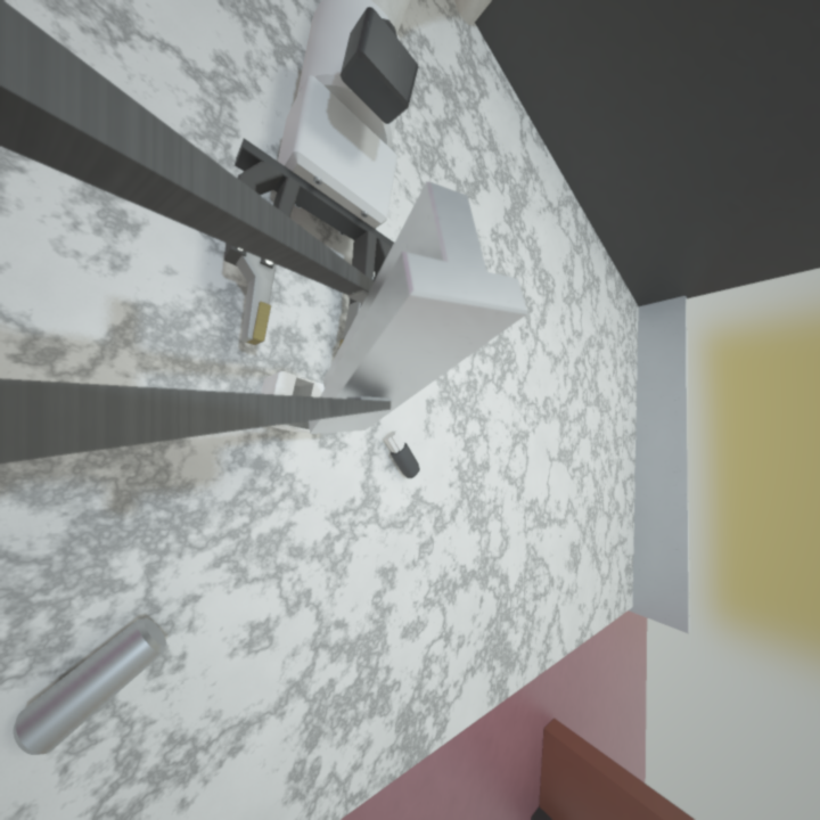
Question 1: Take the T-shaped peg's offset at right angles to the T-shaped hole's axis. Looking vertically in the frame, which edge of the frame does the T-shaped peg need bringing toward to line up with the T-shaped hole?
The top edge

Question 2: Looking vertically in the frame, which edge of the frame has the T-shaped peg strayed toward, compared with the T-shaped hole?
The bottom edge

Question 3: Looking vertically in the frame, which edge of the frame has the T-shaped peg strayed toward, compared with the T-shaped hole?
The bottom edge

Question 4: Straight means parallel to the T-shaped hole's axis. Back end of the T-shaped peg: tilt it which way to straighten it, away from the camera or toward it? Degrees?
Away from the camera, 12°

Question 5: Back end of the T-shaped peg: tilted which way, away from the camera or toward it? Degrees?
Toward the camera, 12°

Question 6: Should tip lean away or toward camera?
toward

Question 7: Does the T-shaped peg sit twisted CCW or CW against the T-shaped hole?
It sits twisted 14° CCW.

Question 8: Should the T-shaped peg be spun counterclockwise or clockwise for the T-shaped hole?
Clockwise

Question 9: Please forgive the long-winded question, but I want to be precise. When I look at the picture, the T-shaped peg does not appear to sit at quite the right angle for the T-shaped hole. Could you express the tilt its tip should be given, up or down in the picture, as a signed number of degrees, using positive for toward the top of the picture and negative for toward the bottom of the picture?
+16°

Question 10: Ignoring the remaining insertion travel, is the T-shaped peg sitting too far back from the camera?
Yes.

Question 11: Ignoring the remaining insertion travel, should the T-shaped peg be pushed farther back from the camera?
No.

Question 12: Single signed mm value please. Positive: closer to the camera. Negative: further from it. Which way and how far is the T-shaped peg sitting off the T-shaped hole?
-4
